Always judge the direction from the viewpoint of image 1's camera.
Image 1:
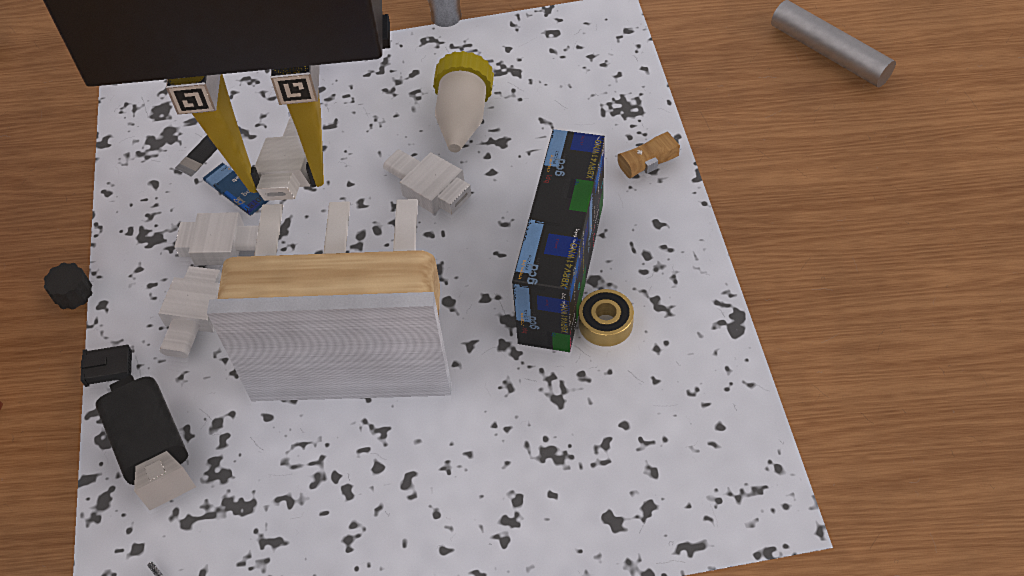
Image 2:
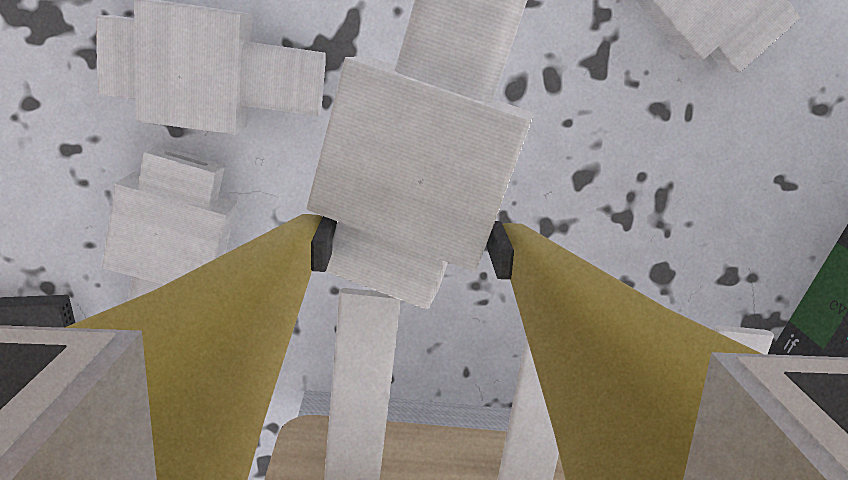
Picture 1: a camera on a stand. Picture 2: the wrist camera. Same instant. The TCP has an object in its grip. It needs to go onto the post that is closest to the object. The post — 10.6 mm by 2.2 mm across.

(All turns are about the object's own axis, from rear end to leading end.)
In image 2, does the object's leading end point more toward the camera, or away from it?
Away
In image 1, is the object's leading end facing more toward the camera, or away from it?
Toward
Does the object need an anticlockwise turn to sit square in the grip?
No
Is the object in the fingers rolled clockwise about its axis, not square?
No
